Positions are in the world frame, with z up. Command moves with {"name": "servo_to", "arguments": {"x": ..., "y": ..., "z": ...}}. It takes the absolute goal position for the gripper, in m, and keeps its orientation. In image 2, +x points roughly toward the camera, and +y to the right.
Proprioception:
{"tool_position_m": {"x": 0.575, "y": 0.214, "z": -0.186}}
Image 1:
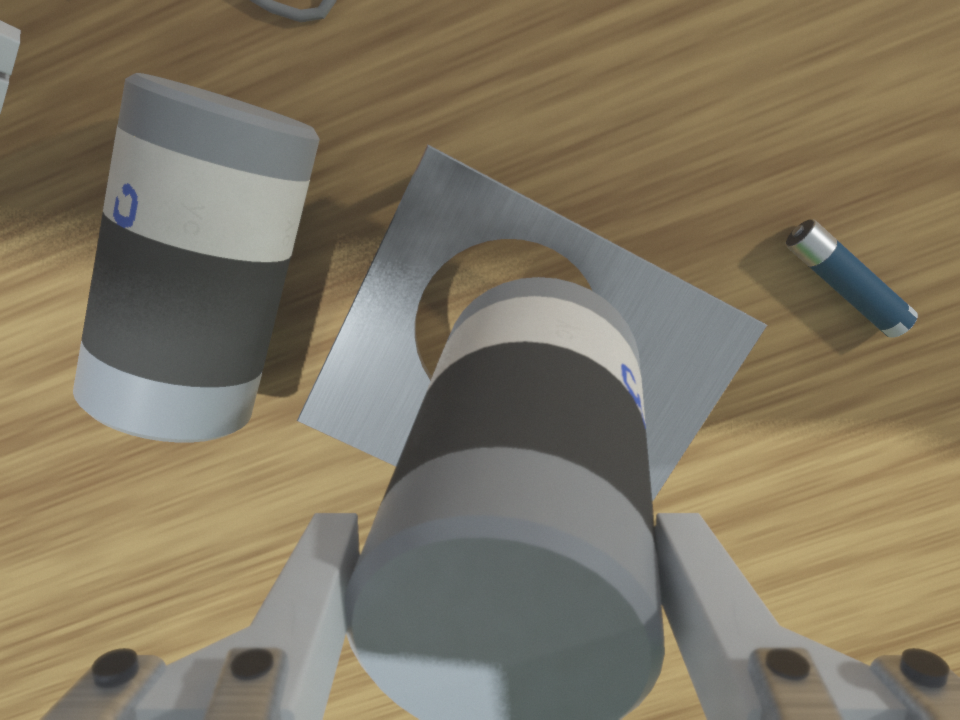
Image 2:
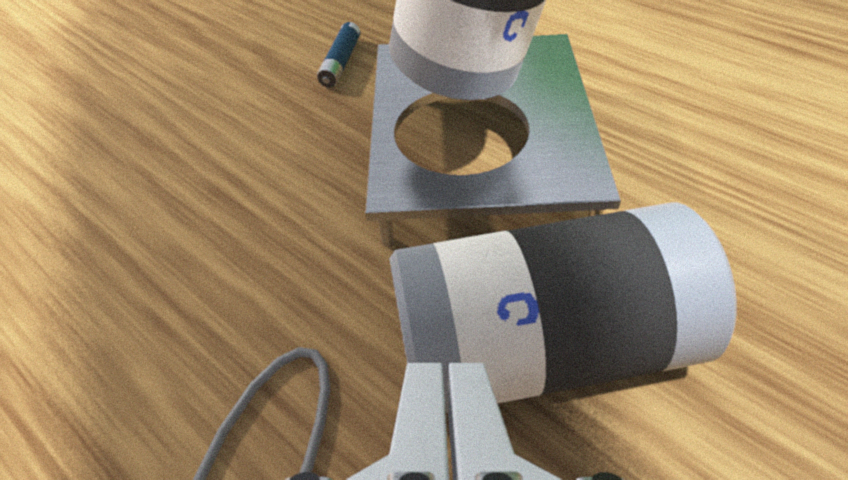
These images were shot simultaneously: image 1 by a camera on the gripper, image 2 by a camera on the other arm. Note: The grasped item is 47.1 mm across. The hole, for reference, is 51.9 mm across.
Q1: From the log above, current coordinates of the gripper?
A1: {"x": 0.575, "y": 0.214, "z": -0.186}
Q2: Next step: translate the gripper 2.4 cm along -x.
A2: {"name": "servo_to", "arguments": {"x": 0.551, "y": 0.214, "z": -0.186}}
